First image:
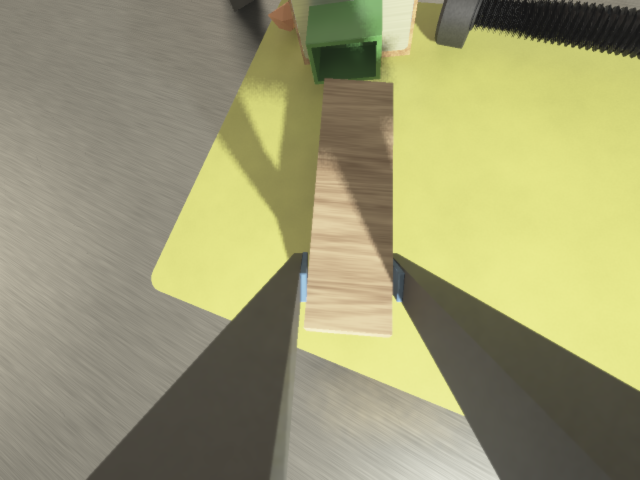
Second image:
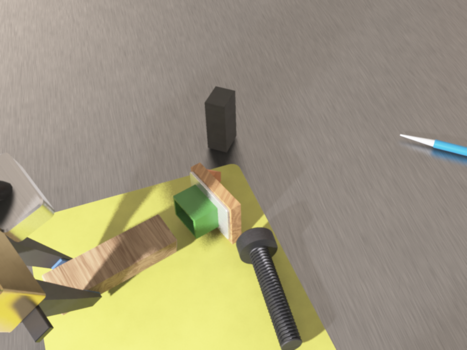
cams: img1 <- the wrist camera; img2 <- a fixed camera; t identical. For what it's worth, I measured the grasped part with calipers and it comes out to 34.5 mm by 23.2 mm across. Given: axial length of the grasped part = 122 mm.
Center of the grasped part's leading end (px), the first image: (355, 95)
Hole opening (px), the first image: (345, 62)
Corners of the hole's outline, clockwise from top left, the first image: (311, 47), (376, 40), (375, 76), (318, 81)
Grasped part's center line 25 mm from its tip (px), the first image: (353, 135)
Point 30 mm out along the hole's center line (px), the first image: (342, 107)
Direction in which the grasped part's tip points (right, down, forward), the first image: [0.08, -0.96, 0.27]
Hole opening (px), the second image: (184, 217)
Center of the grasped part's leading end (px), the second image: (168, 232)
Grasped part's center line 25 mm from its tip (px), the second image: (145, 244)
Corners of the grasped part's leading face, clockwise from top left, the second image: (159, 215), (176, 239), (176, 250), (159, 225)
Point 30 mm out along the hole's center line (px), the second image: (158, 231)
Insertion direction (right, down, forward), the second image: [0.81, -0.43, 0.39]
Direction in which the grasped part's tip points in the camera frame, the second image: [0.82, -0.43, 0.39]
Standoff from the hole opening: 23 mm
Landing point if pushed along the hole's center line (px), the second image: (188, 221)
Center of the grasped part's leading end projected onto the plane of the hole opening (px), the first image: (357, 61)
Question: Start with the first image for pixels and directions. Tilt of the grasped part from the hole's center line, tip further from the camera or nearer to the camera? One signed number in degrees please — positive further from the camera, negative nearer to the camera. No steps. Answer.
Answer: 0
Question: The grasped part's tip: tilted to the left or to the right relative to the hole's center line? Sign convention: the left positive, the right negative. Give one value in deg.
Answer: 0
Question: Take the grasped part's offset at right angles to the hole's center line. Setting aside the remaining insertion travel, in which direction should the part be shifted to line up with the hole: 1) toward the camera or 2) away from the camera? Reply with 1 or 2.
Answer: 2
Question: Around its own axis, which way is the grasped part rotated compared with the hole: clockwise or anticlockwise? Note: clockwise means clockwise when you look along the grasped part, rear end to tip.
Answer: Clockwise
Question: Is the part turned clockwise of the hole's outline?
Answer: Yes.
